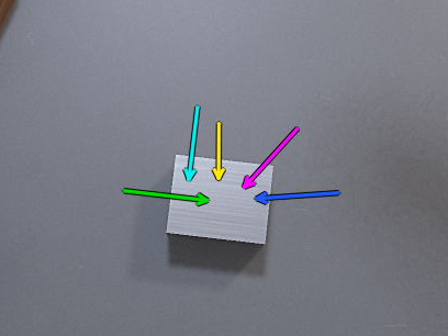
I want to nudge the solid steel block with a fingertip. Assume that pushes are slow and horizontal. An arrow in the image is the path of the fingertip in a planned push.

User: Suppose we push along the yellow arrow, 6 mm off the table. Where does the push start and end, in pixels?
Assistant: From (219, 123) to (218, 178)

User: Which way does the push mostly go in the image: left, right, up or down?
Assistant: down

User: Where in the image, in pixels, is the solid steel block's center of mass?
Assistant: (219, 202)

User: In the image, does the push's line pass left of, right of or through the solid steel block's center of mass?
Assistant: Through it

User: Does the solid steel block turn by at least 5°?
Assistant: No.
